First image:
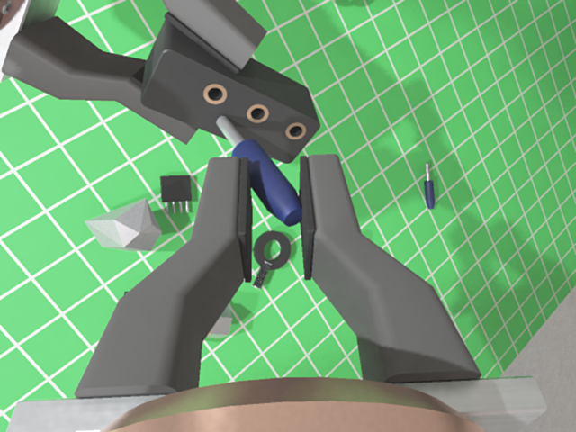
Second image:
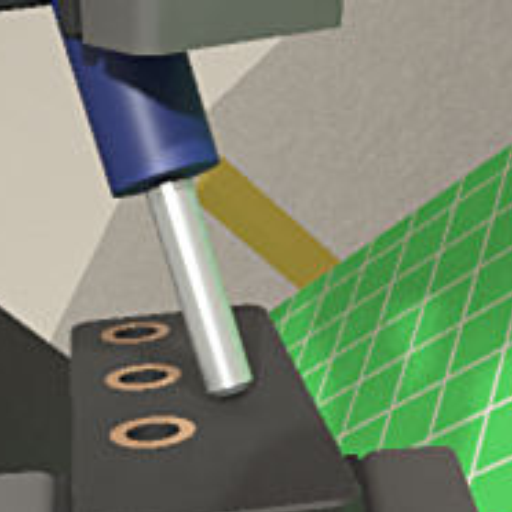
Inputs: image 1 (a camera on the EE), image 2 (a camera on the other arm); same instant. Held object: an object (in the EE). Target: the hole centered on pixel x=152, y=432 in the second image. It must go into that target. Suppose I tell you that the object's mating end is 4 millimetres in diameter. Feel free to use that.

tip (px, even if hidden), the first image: [221, 120]
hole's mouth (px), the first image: [215, 94]
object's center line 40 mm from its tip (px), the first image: [281, 200]
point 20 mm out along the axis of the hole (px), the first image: [218, 135]
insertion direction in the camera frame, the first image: [-0.16, -0.73, 0.66]
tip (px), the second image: [232, 392]
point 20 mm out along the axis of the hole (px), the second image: [122, 173]
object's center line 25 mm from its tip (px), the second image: [139, 92]
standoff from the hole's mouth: 0.6 mm
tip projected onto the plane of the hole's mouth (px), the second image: [232, 400]
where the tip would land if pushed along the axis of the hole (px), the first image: [221, 119]
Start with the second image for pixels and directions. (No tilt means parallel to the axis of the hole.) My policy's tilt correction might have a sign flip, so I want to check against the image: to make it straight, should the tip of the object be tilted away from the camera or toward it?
The tip should be tilted away from the camera.
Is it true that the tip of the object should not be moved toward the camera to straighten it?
Yes
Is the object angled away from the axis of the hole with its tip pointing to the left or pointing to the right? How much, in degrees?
right, 12°
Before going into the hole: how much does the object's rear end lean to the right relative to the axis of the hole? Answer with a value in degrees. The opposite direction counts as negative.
-12
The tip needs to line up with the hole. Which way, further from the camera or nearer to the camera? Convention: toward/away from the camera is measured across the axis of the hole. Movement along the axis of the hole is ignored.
nearer
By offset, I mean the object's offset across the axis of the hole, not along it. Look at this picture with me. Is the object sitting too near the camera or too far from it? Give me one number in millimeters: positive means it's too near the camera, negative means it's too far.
-6.1 mm
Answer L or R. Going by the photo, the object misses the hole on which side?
R
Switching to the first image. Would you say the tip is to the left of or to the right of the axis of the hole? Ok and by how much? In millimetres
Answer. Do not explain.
right, 1.3 mm
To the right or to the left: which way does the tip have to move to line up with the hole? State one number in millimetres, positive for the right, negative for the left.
-1.3
